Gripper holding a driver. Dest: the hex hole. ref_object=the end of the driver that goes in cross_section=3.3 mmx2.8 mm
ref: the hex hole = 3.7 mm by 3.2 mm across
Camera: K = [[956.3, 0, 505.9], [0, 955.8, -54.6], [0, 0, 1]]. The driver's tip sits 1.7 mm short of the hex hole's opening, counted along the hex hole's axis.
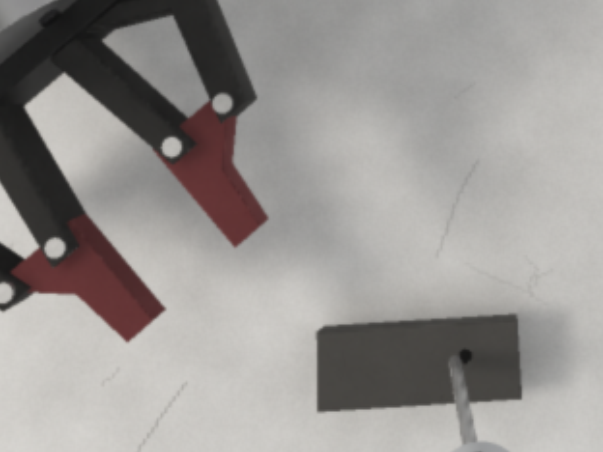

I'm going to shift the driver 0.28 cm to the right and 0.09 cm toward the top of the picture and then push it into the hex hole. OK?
Not yet. Tilt the driver's tail end 6° to the left and 9° toward the top of the picture, pivoting on its tip. Then make that move, and guide it straight in.
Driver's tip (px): [454, 361]
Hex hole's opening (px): [465, 356]
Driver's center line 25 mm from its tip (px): [461, 397]
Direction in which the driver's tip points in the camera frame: [-0.12, 0.09, 0.99]
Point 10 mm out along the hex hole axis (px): [464, 362]
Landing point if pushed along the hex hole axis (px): [454, 359]
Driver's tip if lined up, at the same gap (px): [465, 357]
